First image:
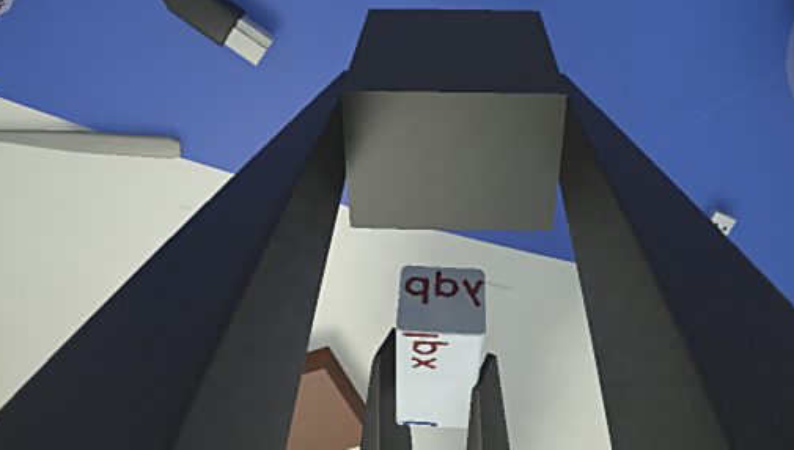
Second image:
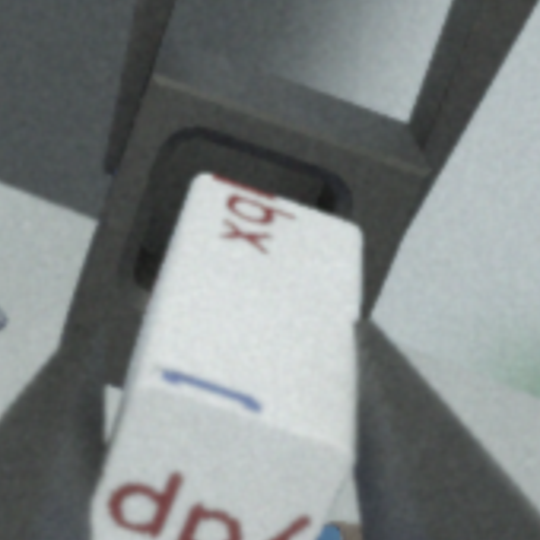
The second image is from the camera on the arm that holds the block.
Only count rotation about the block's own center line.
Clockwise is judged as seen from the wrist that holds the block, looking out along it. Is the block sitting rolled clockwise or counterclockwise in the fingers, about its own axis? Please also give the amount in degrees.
clockwise, 19°

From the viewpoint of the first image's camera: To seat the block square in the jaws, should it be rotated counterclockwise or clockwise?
clockwise
